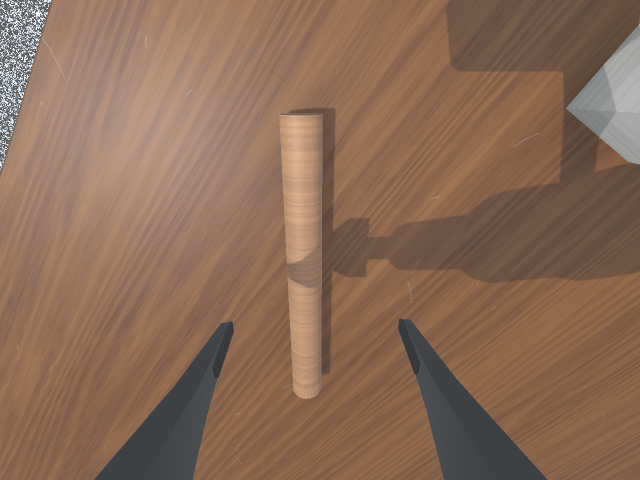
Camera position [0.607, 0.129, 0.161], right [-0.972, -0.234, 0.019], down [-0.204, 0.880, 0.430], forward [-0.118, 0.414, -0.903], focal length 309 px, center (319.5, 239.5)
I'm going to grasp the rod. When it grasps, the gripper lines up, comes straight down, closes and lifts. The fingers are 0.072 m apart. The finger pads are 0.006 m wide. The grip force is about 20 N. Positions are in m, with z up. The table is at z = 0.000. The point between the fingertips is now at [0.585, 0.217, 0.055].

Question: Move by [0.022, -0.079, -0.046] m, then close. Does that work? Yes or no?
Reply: Yes
